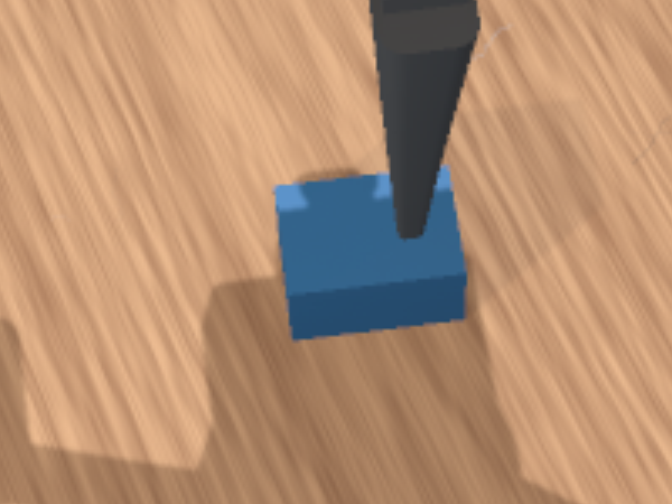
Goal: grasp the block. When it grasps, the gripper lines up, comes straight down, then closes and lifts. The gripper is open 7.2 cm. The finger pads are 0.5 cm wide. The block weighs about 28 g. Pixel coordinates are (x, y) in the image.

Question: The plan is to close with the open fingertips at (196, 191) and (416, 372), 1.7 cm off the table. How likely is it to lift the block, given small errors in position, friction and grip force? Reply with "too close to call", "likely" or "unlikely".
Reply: unlikely
